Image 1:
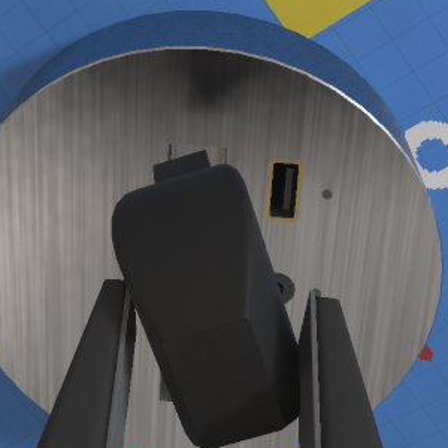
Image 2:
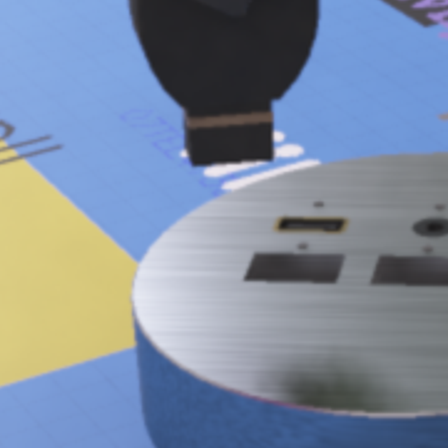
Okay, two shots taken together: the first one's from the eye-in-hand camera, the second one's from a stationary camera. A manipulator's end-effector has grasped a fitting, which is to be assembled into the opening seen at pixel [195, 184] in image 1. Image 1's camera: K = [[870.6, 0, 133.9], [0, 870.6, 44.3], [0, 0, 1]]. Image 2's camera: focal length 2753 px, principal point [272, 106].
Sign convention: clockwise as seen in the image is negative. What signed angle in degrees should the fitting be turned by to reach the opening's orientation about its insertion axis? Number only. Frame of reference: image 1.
-19.5

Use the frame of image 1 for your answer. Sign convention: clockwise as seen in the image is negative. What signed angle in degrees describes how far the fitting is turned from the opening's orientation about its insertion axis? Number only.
19.5

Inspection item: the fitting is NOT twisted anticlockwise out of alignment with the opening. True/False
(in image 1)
False

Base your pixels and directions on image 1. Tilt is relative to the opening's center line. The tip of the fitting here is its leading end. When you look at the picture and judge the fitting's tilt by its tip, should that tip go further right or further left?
The tip should go further right.

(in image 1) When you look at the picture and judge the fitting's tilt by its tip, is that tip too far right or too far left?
The tip is too far left.

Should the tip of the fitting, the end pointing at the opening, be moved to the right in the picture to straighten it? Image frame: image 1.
Yes

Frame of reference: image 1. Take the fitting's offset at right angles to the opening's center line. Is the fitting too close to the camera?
Yes.

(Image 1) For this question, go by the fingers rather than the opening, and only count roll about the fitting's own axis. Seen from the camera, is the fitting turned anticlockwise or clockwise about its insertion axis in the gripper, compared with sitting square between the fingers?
Anticlockwise

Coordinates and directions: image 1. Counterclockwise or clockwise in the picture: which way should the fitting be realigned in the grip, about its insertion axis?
clockwise
